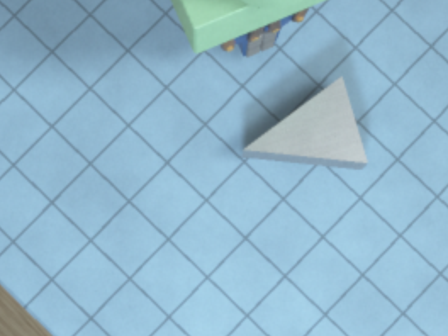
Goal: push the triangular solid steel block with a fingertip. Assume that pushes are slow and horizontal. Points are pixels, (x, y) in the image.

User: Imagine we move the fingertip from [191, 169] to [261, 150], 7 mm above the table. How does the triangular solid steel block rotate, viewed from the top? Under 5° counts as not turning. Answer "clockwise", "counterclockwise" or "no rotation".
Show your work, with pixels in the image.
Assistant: In the image, it goes mostly right.
The center of mass is at [315, 133].
The push's line passes through the center of mass.
Pushing right, through the center of mass, slides it with almost no turn.
Answer: no rotation
